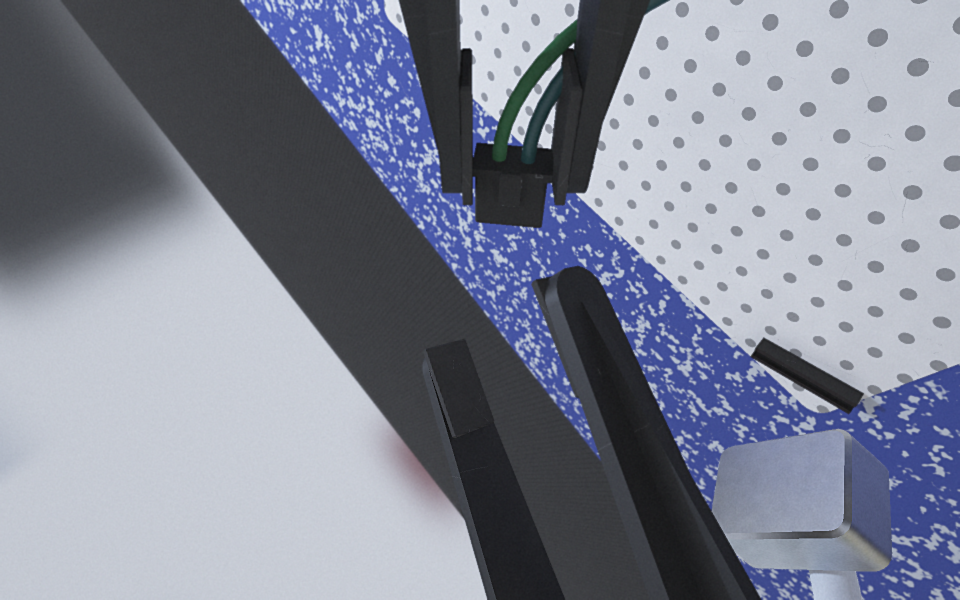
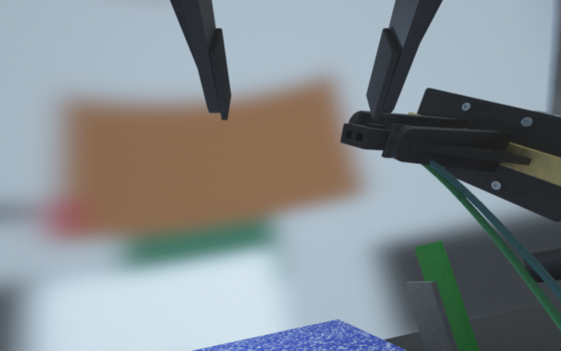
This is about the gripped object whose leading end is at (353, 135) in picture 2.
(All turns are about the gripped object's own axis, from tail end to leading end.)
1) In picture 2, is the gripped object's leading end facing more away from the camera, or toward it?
toward
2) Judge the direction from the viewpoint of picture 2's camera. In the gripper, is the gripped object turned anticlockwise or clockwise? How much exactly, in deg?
7° anticlockwise
